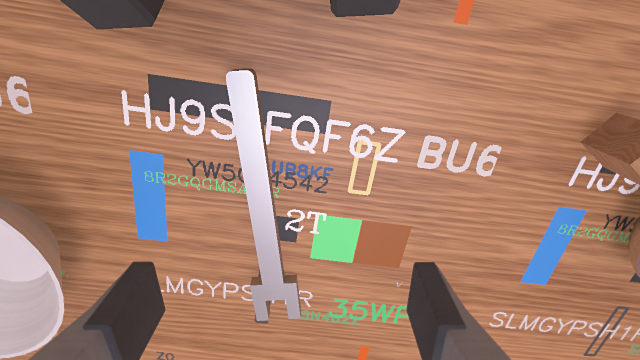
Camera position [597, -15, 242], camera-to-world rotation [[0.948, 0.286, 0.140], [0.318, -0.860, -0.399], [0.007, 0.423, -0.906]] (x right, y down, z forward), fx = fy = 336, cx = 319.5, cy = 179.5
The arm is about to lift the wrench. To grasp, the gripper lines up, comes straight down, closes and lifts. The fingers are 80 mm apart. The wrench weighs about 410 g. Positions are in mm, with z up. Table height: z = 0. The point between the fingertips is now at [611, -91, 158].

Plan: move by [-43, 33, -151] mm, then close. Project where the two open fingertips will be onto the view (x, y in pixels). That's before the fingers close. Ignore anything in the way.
[197, 76] and [316, 76]

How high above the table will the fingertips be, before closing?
7 mm

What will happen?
It swings in the fingers, since they grip too far from its center of mass.

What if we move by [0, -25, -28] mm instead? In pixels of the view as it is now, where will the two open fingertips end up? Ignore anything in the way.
[181, 282] and [368, 282]

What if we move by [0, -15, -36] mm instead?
[191, 253] and [374, 253]
